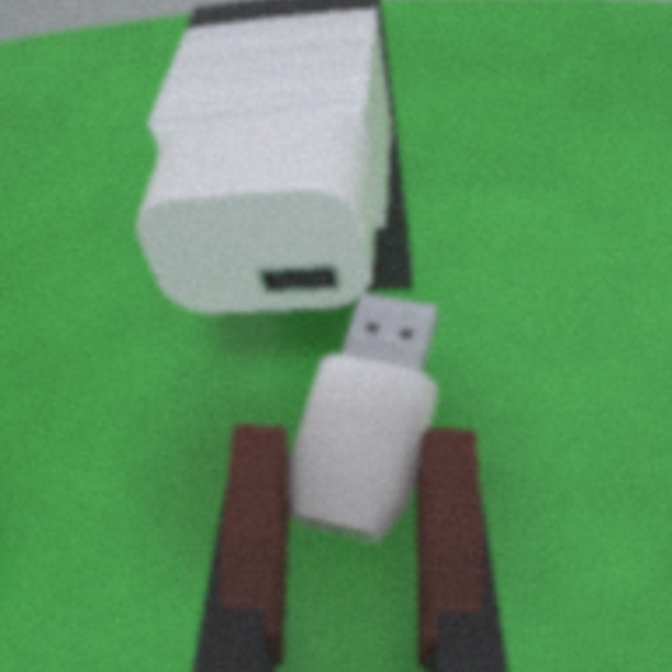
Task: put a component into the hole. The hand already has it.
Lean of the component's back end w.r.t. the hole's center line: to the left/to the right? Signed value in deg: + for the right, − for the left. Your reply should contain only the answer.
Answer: -11.4
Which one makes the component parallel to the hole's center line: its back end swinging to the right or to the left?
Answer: right
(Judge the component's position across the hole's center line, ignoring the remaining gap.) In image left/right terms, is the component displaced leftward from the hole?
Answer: No
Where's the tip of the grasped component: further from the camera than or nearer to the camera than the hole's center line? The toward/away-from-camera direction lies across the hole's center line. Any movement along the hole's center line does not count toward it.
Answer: nearer
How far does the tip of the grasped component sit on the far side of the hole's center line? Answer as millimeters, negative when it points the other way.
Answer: -8
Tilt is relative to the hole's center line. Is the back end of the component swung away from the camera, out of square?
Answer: Yes
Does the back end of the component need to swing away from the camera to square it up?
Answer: No
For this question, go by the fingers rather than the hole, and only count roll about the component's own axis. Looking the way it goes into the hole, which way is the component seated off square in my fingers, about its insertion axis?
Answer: Counterclockwise
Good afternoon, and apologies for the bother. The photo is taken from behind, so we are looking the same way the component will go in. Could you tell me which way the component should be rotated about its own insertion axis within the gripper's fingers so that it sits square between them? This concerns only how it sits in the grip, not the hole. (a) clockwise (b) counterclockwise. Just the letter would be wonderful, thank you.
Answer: a
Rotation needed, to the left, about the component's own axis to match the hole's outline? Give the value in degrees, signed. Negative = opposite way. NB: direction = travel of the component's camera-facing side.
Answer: +1.1
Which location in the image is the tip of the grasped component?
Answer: (400, 305)
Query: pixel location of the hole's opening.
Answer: (299, 279)
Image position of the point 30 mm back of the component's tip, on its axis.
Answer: (347, 488)
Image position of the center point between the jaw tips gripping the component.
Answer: (353, 452)
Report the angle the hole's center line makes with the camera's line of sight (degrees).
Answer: 47.0°
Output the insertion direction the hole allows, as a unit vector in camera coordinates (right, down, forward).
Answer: [0.04, -0.82, 0.58]
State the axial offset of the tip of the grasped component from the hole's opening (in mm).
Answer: 11 mm
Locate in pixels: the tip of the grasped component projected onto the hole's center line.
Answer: (292, 329)
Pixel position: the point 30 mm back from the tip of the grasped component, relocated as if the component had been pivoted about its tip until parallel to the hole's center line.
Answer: (394, 474)
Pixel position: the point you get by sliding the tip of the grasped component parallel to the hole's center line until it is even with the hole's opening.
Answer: (402, 255)
